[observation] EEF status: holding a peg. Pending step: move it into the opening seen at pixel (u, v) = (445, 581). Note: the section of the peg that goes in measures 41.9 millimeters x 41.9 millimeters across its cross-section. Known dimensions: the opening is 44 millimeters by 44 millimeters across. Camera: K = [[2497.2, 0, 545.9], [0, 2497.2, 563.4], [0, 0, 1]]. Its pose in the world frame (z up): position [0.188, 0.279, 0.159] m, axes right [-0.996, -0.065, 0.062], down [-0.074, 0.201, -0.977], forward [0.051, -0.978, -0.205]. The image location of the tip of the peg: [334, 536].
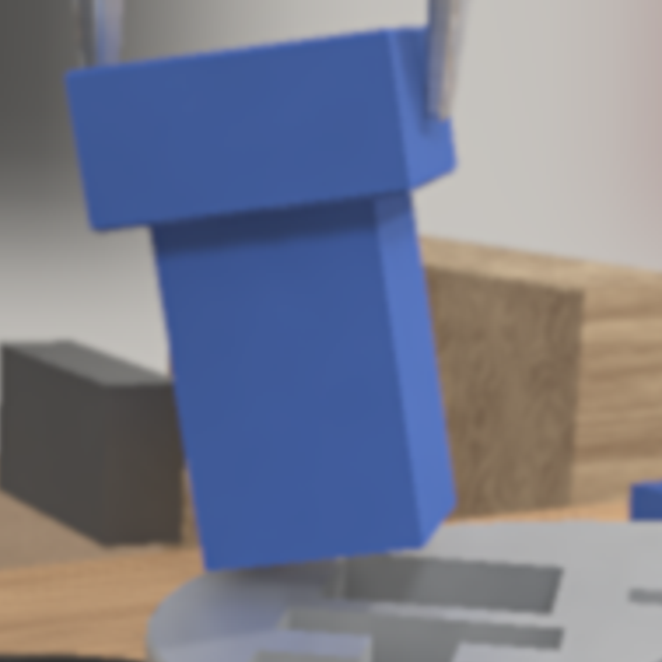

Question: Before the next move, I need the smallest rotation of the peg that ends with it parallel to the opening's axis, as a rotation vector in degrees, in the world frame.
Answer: [1, -11, 0]

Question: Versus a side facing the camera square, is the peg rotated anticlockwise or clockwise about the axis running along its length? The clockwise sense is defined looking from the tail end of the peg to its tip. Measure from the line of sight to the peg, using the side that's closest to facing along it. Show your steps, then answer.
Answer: Across its tip, its midline runs from [230, 547] to [440, 525]
Square to the camera, that would run from [227, 552] to [441, 520]
So it's rolled about 13° clockwise
Answer: clockwise

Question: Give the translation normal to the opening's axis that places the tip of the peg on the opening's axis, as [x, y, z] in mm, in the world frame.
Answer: [-22.2, 1.9, 0.0]

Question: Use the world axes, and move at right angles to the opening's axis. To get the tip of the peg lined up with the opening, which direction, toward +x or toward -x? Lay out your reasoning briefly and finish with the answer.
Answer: Move to the right ≈ 21.9 mm, along [-0.99, -0.12, 0.00]
Move further from the camera ≈ -4.5 mm, along [0.12, -0.99, 0.00]
x: 21.9 × -0.99 + -4.5 × 0.12 = -22.2 mm
Answer: -x

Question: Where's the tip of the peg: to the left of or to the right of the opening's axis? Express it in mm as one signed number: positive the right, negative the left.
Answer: -21.9

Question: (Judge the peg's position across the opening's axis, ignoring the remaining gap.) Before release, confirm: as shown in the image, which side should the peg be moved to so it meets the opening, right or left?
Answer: Right

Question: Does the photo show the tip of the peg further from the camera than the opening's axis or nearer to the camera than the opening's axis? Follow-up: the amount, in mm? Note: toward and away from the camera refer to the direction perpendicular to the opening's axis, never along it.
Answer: Can't tell exactly from this view: somewhere between 2.0 mm nearer and 12.0 mm further. A closer look or another angle would help.

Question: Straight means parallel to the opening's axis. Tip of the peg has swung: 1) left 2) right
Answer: 2
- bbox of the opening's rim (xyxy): [315, 551, 564, 615]
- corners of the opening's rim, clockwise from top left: [349, 551], [564, 567], [551, 615], [315, 597]
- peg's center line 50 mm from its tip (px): [296, 281]
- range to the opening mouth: 48.5 cm
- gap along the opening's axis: 6.9 mm
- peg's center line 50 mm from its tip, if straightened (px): [346, 279]
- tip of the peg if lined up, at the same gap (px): [447, 546]
